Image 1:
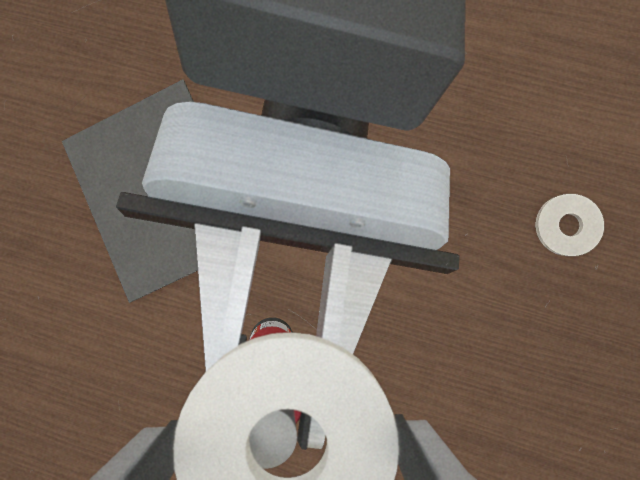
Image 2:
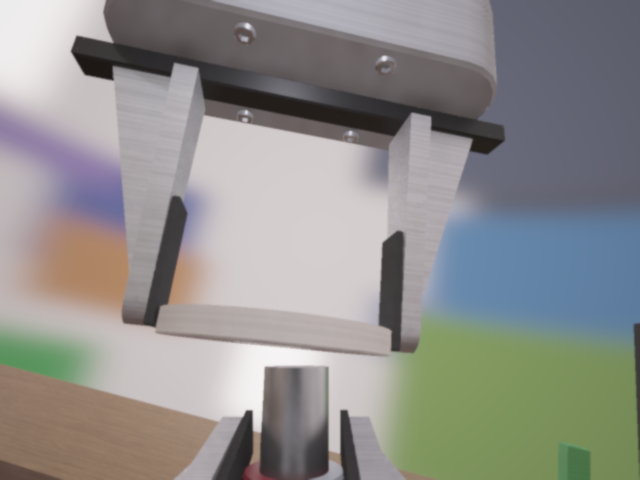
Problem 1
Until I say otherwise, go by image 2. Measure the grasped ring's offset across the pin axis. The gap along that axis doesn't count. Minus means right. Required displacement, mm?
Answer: -5 mm
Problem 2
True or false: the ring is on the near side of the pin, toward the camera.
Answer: True
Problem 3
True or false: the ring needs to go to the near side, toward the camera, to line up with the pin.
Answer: False
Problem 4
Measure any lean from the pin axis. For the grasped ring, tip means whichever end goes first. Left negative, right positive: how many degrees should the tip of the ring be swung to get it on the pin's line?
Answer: 5°
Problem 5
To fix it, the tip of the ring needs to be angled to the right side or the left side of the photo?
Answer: It needs to be angled to the right side.
